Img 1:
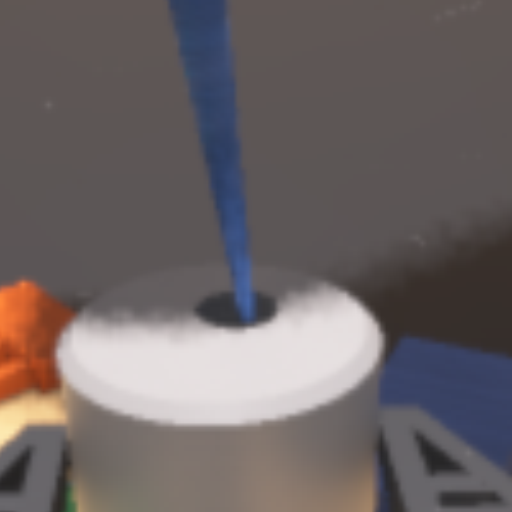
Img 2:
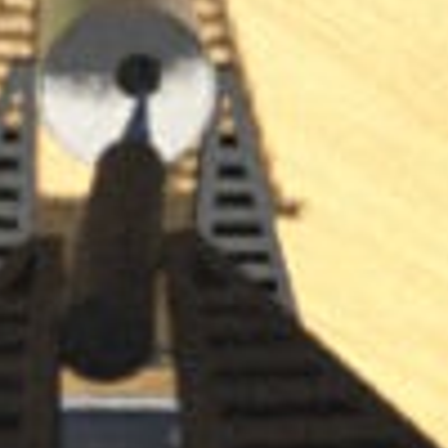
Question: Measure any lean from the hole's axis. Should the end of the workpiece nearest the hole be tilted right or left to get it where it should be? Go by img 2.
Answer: left

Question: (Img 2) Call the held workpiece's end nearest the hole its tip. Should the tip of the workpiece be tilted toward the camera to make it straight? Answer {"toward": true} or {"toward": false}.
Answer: {"toward": true}

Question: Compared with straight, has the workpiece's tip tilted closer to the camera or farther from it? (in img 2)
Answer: Farther from the camera.

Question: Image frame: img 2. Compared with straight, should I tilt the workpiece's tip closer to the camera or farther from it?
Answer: Closer to the camera.

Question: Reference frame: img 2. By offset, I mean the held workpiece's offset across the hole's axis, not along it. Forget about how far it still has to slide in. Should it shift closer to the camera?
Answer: Yes

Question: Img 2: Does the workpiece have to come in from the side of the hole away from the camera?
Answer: Yes

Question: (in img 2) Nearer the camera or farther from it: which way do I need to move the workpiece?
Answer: Nearer the camera.
